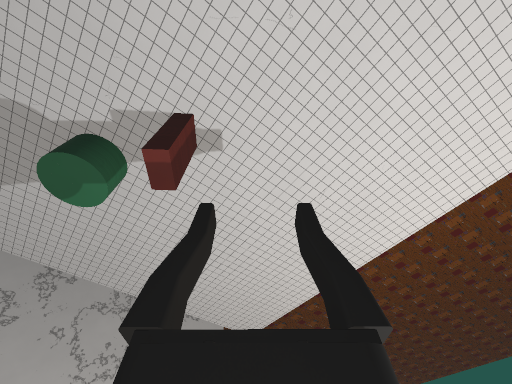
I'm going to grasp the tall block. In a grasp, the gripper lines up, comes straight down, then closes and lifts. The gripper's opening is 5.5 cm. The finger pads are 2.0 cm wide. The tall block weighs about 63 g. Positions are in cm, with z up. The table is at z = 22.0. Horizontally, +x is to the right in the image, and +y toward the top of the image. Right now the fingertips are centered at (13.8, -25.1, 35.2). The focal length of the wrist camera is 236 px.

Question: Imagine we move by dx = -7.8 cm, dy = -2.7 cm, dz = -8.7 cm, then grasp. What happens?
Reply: The fingers miss it, and close on air.

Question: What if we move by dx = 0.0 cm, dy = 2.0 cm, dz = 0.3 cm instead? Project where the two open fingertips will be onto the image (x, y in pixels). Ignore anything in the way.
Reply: (211, 193) and (299, 193)

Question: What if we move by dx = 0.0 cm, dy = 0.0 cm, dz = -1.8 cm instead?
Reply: (218, 199) and (292, 199)

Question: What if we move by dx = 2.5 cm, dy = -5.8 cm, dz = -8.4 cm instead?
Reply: (253, 205) and (302, 205)

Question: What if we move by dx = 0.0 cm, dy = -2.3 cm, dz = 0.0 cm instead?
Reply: (218, 238) and (292, 238)

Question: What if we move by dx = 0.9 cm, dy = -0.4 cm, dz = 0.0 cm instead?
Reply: (228, 219) and (307, 219)

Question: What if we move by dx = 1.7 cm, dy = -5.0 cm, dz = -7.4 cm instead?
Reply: (246, 204) and (297, 204)

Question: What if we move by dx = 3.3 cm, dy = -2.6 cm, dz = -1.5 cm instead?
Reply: (261, 227) and (330, 227)

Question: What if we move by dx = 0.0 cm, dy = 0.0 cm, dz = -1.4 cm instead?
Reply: (218, 202) and (293, 202)
